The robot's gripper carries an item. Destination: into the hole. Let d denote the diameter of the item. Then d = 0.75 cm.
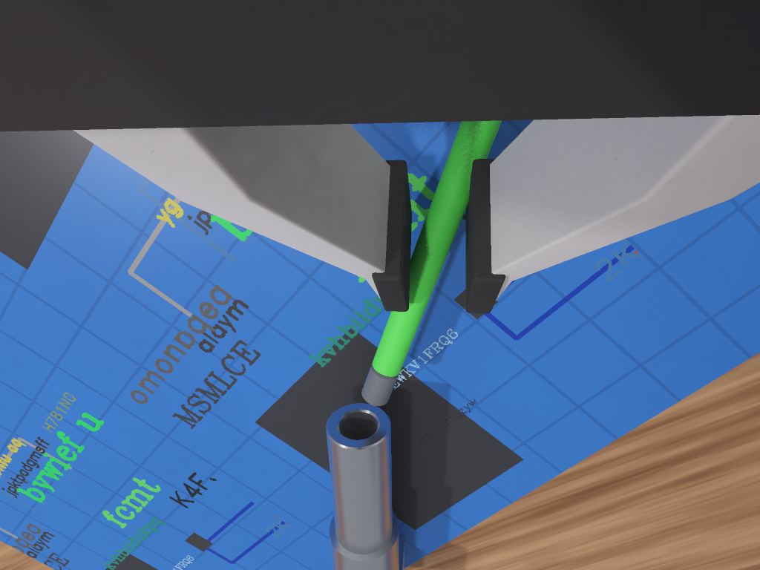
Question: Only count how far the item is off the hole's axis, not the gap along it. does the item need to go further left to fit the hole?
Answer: yes
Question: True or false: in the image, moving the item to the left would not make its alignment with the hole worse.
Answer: True
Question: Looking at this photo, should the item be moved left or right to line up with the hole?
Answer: It should be moved left.
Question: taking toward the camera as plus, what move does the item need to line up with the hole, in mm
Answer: +1 mm
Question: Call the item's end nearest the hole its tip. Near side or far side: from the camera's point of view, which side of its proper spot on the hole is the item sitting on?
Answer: Far side
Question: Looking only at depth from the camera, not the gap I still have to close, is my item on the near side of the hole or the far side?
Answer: It's on the far side.
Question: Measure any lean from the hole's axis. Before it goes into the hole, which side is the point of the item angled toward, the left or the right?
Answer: It's angled toward the left.
